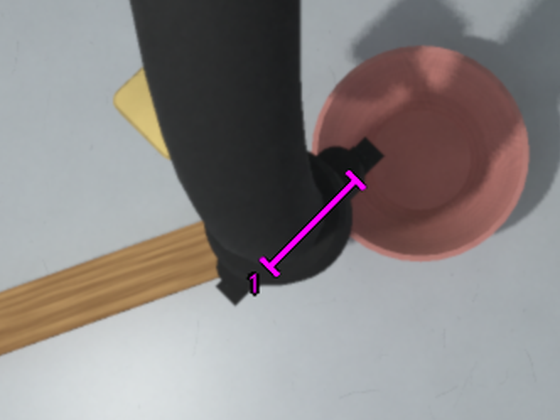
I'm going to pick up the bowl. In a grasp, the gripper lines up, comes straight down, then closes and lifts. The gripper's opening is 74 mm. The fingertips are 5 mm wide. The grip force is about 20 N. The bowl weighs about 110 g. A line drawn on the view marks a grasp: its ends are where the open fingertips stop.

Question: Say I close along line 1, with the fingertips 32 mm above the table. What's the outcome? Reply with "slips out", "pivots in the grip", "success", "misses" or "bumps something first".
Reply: pivots in the grip
